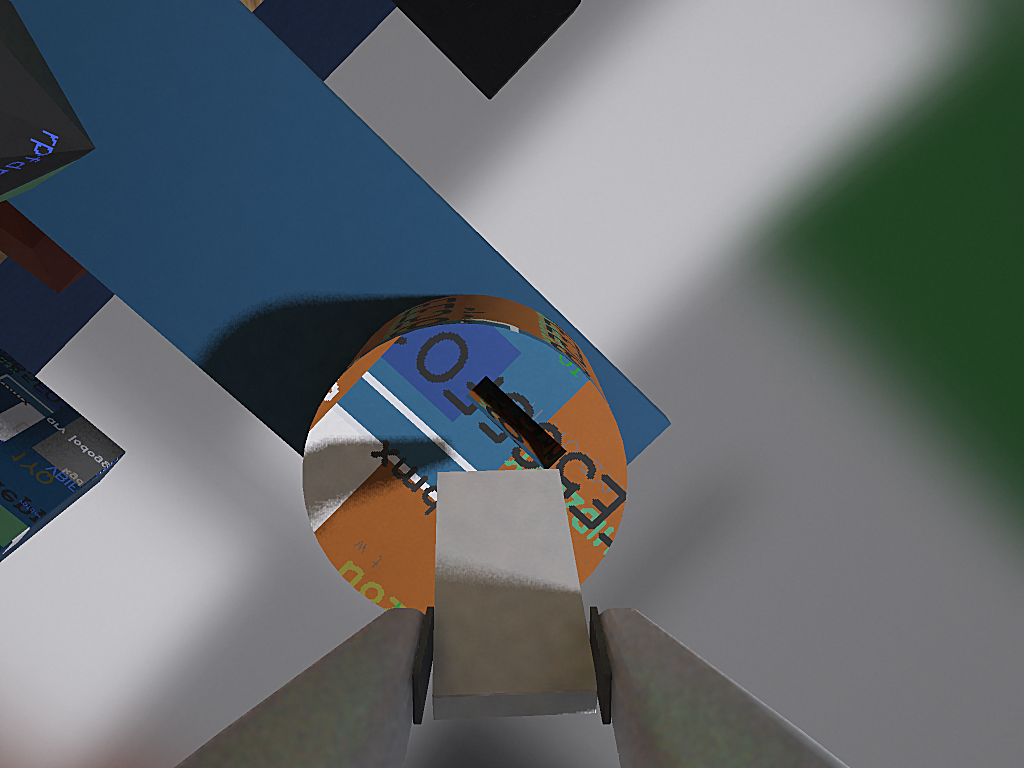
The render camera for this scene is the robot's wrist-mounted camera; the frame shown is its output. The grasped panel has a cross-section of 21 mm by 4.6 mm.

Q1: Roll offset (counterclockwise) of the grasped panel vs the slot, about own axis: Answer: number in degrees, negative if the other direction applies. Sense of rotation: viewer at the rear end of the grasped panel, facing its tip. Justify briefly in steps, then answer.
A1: Across its tip, its midline runs from [437, 482] to [558, 478]
Matched to the slot, that would run from [454, 446] to [540, 511]
So it's rolled about 44° counterclockwise
=> +44
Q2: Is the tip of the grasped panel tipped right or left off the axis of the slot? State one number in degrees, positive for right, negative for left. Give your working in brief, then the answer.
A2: Tip at [498, 480]
30 mm back along its center line: [508, 606]
If it were straight, that would be at [497, 555]
The difference has a component of 9.5 px right
At about 7.03 px/mm, that's 9.5 / 7.03 = 1.4 mm
Its rear end leans asin(1.4 / 30) = 3° that way, so its tip points left
=> -3
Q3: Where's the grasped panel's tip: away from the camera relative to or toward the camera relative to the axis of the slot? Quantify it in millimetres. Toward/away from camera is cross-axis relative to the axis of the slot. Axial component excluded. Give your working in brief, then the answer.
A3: Tip at [498, 480], slot at [516, 424]
Gap along the axis ≈ 21.6 mm
Pushed straight in, it lands at [498, 441]
Its miss has a component of 17.5 px away from the camera
Scale that way ≈ 4.84 px/mm
Offset = 17.5 / 4.84 = 3.6 mm
=> away, 3.6 mm
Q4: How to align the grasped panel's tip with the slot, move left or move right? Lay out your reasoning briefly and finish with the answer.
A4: Tip at [498, 480], slot at [516, 424]
Gap along the axis ≈ 21.6 mm
Pushed straight in, it lands at [498, 441]
Its miss has a component of 18.0 px left
Scale that way ≈ 5.06 px/mm
Offset = 18.0 / 5.06 = 3.6 mm
=> right
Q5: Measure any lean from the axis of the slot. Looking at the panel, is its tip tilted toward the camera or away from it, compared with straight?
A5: toward
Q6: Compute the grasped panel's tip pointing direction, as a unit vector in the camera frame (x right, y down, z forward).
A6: [-0.06, -0.51, 0.86]
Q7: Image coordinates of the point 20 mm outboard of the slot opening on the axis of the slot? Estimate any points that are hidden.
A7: [518, 457]
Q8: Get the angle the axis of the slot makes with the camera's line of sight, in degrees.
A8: 17 degrees
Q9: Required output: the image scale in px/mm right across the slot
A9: 5.1
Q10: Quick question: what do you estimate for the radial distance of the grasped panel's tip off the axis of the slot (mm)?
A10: 5.1 mm
